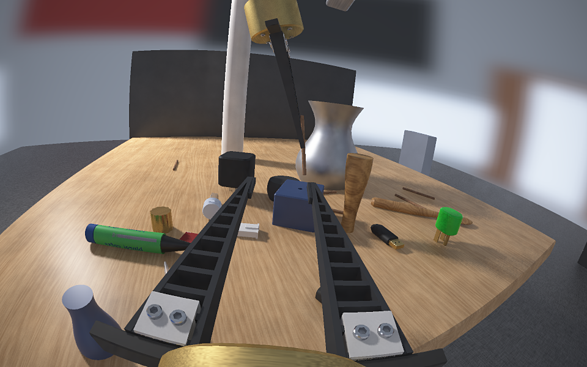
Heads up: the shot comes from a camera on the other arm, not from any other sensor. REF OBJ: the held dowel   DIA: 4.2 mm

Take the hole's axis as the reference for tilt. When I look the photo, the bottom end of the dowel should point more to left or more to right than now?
left

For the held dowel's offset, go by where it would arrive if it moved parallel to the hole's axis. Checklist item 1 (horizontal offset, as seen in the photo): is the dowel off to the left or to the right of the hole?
Right

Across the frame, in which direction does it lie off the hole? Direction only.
right

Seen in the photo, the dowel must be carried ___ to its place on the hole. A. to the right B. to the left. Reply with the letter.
B

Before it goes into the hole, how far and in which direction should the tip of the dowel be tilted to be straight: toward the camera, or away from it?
18° away from the camera

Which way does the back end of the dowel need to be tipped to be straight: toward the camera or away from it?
The back end needs to be tipped toward the camera.

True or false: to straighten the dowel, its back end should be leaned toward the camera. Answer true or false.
true
